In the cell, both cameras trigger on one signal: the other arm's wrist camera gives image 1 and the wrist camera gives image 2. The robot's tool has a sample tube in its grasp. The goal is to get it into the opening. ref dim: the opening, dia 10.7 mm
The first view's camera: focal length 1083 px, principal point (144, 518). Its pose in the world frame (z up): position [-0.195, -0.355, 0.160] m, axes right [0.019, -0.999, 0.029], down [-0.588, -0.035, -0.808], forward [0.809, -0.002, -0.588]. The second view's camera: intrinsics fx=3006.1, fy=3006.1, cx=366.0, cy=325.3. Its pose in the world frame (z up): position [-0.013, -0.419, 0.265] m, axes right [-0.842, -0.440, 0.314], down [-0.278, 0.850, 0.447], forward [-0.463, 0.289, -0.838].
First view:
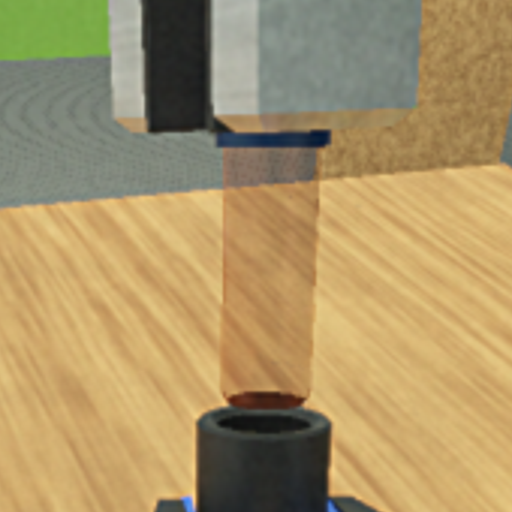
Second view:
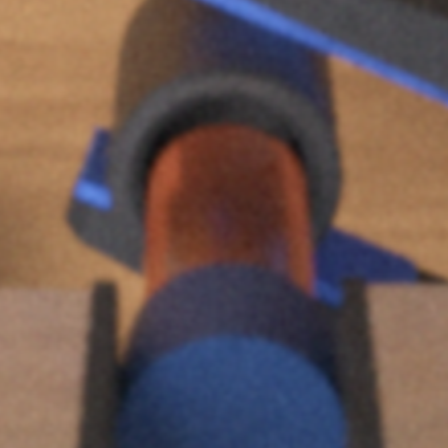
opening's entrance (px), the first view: (264, 418)
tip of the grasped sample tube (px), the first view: (265, 400)
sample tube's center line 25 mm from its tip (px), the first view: (272, 161)
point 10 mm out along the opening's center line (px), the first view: (266, 328)
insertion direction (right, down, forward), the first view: [0.01, 0.94, 0.34]
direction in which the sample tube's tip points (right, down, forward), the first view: [0.01, 0.94, 0.34]
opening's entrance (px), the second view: (225, 182)
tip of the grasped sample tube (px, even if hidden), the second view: (227, 194)
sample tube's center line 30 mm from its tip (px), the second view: (230, 389)
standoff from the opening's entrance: 2.1 mm
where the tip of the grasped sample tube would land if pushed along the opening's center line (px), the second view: (227, 182)
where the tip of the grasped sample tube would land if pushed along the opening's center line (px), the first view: (264, 418)
